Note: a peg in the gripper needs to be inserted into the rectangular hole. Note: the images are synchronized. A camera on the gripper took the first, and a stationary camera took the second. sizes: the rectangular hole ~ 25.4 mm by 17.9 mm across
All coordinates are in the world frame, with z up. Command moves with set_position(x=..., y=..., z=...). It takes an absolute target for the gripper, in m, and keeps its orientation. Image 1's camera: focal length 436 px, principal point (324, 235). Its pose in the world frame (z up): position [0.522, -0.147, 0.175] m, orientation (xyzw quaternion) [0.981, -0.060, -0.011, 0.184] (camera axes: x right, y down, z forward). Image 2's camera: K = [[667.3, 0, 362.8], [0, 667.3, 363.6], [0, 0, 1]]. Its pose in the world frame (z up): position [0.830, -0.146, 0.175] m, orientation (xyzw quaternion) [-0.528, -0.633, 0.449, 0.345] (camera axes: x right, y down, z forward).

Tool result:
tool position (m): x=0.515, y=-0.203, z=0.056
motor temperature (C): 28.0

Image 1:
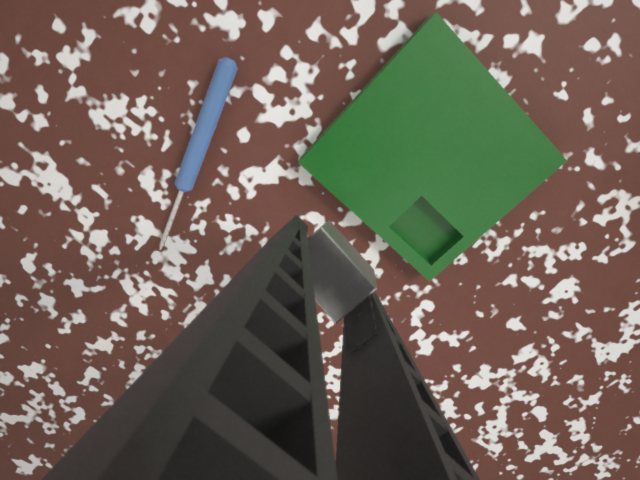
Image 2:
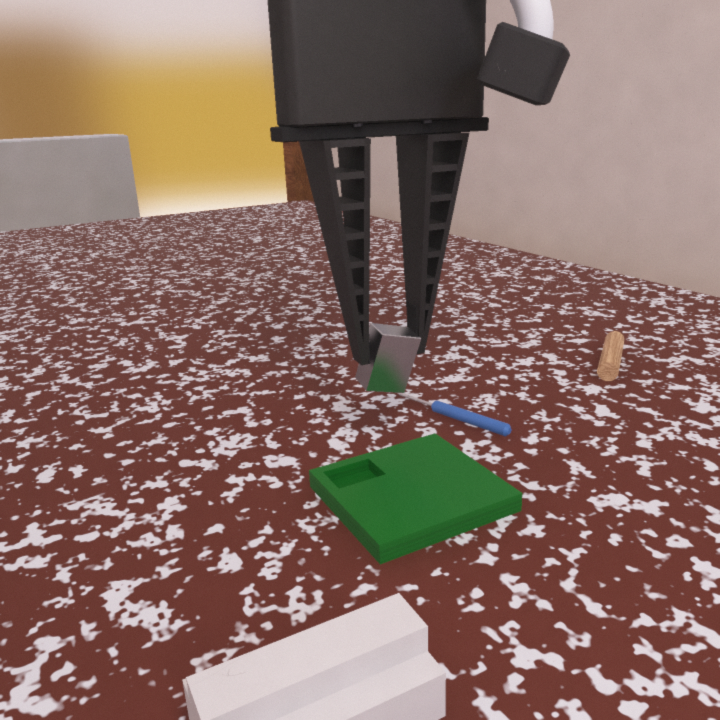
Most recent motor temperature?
28.0 C

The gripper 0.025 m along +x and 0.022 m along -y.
set_position(x=0.540, y=-0.225, z=0.056)
